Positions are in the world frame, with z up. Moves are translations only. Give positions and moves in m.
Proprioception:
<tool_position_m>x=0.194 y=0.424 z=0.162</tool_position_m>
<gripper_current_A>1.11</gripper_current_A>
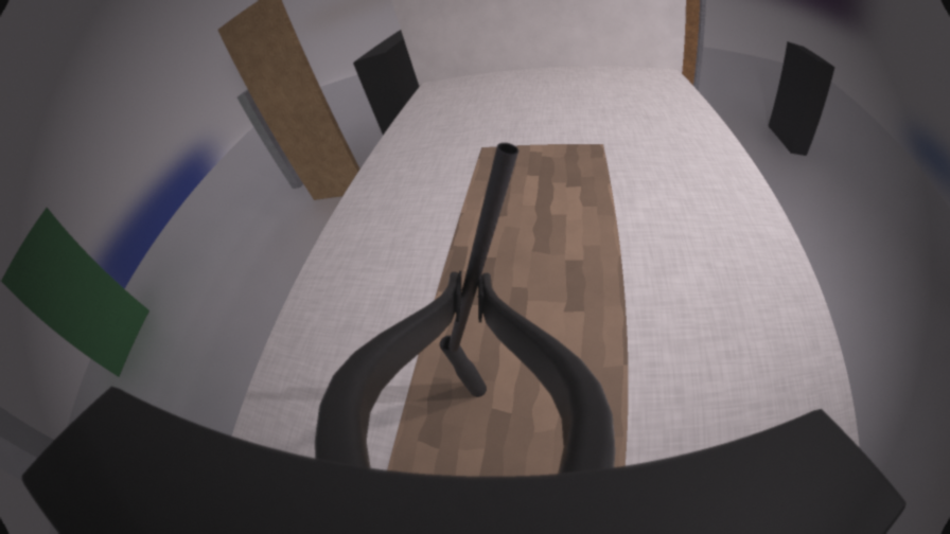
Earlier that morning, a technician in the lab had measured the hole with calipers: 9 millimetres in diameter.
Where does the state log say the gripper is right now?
x=0.194 y=0.424 z=0.162

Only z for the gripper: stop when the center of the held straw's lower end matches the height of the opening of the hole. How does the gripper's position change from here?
x=0.000 y=0.000 z=-0.001
